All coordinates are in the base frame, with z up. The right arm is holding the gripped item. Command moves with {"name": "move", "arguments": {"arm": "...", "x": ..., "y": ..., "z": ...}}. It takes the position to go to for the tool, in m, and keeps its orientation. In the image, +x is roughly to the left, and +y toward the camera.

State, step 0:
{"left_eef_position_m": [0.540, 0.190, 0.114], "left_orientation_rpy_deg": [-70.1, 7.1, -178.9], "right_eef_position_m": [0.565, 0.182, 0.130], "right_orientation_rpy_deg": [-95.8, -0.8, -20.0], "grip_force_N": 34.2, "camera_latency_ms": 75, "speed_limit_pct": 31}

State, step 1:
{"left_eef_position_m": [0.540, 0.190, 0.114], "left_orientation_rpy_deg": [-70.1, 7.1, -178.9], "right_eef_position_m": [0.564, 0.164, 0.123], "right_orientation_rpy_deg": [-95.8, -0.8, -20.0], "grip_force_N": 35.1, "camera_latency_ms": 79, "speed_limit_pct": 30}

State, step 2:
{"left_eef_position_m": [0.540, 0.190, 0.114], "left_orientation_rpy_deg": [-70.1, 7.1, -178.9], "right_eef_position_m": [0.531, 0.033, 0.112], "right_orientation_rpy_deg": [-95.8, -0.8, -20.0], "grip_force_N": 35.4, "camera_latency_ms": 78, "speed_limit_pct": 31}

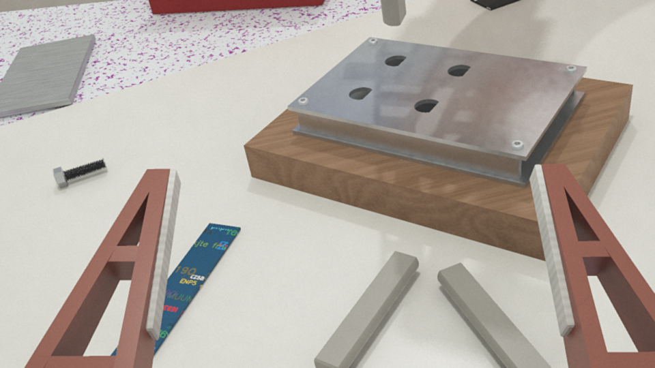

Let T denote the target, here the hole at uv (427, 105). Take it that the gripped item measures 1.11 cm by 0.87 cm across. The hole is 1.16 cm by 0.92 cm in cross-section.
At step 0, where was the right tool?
[0.565, 0.182, 0.130]
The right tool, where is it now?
[0.531, 0.033, 0.112]
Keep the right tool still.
{"name": "move", "arguments": {"arm": "right", "x": 0.531, "y": 0.033, "z": 0.112}}
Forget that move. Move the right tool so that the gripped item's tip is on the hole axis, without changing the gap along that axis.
{"name": "move", "arguments": {"arm": "right", "x": 0.521, "y": 0.041, "z": 0.112}}
